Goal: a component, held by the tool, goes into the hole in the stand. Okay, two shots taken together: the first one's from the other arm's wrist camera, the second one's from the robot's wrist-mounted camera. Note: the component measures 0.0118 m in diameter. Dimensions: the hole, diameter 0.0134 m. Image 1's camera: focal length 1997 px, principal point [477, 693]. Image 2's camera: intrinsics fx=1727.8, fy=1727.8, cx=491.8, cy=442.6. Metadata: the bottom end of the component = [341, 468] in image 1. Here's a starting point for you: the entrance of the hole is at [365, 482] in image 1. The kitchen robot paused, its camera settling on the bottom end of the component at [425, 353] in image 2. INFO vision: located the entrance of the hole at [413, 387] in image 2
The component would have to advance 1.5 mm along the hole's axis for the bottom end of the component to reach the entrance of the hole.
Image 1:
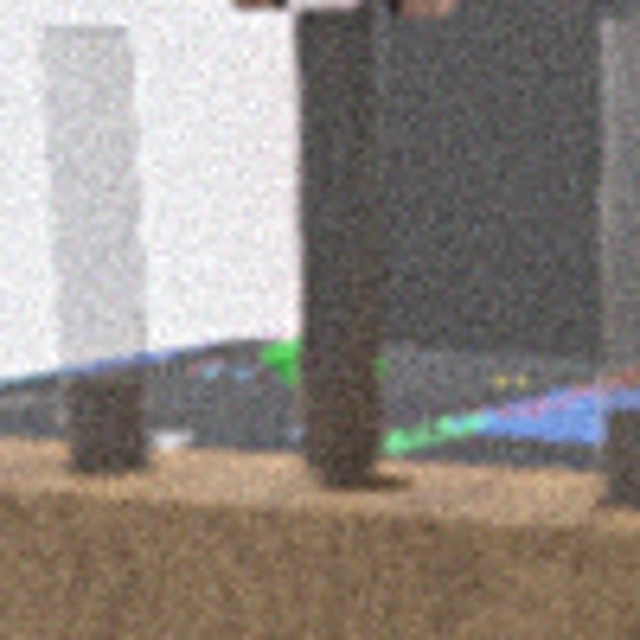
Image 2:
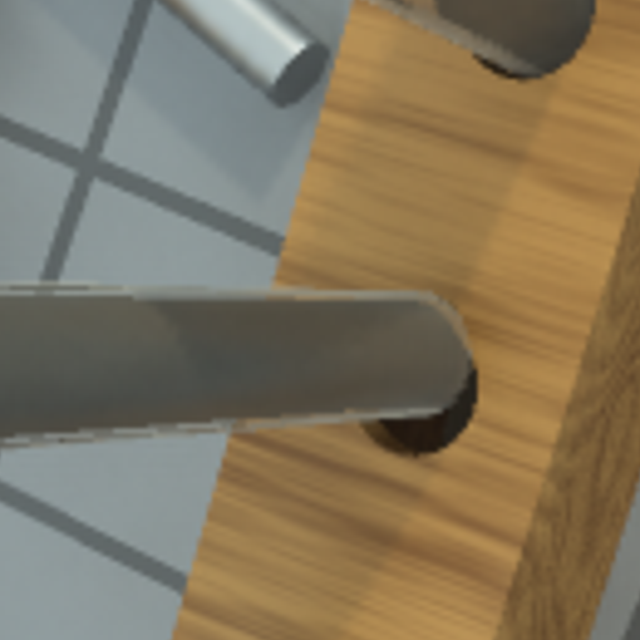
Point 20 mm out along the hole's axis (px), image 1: [363, 327]
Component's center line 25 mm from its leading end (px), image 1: [340, 283]
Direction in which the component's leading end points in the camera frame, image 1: [-0.03, 0.87, 0.50]
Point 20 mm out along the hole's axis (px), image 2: [323, 388]
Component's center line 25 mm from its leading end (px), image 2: [252, 358]
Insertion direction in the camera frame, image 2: [0.34, -0.04, 0.94]
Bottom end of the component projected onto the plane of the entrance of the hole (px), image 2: [431, 353]
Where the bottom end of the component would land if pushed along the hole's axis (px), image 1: [342, 480]
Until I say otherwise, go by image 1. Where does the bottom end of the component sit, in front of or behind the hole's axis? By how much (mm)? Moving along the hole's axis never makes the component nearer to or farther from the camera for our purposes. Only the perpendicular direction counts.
2.1 mm behind
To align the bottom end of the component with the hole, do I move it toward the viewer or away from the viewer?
Toward
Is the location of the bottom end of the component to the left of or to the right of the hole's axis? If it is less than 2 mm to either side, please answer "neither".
Left
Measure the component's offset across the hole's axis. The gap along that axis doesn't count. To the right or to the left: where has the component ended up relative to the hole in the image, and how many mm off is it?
To the left, 3.1 mm
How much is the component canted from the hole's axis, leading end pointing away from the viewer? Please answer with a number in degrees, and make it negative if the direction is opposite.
13
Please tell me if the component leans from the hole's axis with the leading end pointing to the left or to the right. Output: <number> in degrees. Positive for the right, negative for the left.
-1
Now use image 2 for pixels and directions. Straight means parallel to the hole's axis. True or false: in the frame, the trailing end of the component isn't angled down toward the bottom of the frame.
False
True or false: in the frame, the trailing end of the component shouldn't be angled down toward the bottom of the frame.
True
